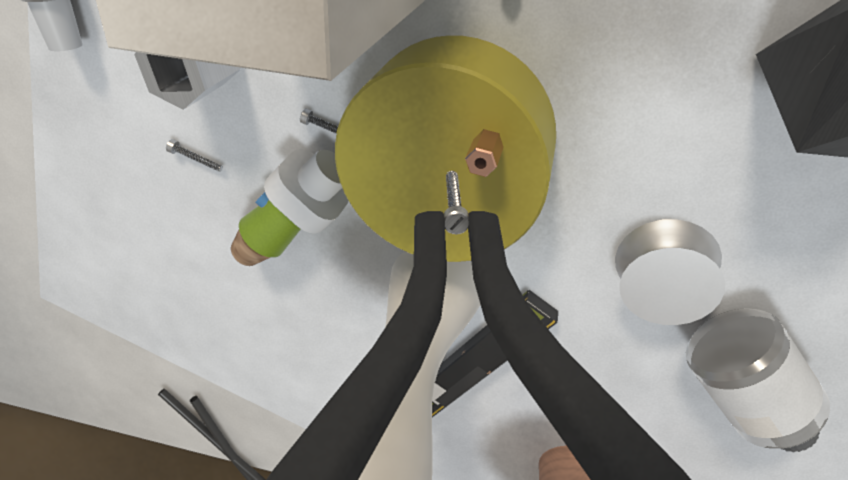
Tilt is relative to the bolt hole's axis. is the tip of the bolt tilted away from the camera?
yes
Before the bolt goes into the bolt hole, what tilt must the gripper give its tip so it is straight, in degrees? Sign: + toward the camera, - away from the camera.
+7.3°
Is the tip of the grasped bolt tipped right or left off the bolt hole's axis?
Left
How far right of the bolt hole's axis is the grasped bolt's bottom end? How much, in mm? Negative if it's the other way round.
-5.6
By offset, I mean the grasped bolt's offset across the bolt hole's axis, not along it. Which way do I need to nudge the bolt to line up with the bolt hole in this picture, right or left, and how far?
Right, 5.6 mm
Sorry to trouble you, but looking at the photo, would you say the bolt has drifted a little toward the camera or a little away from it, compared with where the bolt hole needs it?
toward
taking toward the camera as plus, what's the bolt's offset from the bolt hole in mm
+3.0 mm
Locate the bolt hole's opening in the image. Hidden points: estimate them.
(480, 163)
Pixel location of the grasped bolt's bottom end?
(451, 176)
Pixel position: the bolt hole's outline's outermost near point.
(482, 158)
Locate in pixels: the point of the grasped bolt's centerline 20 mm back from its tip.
(455, 216)
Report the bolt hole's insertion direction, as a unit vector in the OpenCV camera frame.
[0.25, -0.55, 0.80]
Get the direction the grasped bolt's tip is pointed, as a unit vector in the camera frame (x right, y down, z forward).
[0.00, -0.53, 0.85]
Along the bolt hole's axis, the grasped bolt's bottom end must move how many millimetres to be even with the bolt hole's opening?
17.6 mm
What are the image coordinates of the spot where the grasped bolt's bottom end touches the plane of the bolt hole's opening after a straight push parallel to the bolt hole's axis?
(465, 146)
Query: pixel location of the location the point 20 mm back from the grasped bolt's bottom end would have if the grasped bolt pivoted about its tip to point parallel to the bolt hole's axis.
(432, 217)
